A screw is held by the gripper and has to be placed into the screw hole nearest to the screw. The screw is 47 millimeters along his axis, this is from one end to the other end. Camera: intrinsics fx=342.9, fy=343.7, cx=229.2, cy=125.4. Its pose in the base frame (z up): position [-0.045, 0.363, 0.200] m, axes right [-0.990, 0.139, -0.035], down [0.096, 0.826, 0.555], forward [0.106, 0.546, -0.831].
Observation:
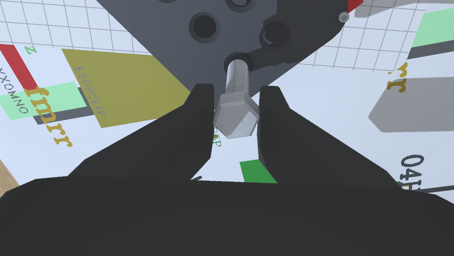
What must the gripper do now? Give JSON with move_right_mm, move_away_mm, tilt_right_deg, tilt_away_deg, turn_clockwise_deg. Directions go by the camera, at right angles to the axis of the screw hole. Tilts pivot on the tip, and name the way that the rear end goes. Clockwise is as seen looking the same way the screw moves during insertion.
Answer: {"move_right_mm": 0.3, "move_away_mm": -0.1, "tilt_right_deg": 0, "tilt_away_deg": 0, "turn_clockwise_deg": 0}
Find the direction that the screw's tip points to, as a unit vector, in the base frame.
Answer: [0.00, 0.00, -1.00]
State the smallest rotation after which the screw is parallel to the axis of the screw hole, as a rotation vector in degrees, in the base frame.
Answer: [0, 0, 0]
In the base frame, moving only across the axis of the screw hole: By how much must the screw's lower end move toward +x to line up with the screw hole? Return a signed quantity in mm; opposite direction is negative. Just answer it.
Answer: -0.3
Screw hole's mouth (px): [238, 65]
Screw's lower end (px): [238, 68]
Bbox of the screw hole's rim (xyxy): [227, 55, 249, 75]
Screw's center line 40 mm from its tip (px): [236, 112]
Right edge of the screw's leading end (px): [248, 68]
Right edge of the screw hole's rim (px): [249, 66]
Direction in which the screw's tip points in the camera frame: [0.04, -0.55, 0.83]
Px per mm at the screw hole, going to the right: 2.1
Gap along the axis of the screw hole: 2.8 mm
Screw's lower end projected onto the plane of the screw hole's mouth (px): [238, 66]
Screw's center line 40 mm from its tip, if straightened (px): [236, 112]
